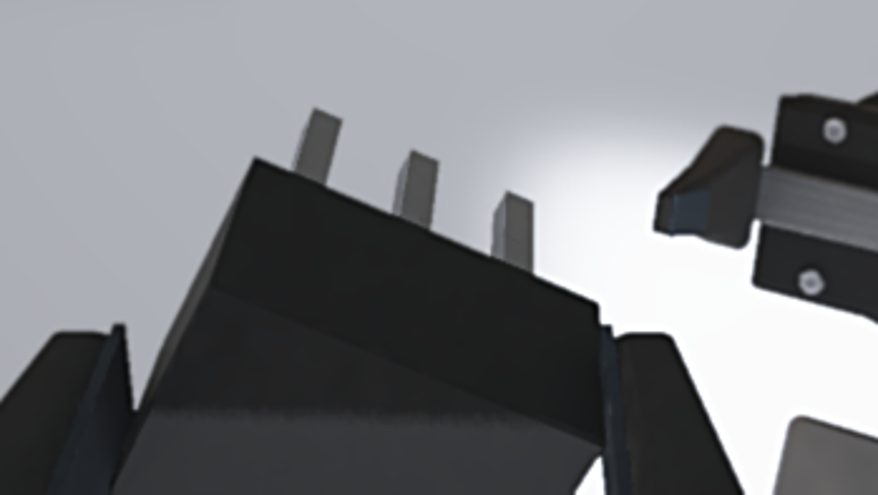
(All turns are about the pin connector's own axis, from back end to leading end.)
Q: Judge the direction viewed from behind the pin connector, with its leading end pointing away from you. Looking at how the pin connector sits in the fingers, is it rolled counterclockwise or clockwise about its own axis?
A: Clockwise
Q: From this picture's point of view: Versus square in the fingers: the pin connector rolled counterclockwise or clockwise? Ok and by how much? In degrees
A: Clockwise, 26°
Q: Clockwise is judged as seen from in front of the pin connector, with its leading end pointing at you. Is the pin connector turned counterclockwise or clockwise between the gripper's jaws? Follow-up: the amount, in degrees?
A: Counterclockwise, 26°
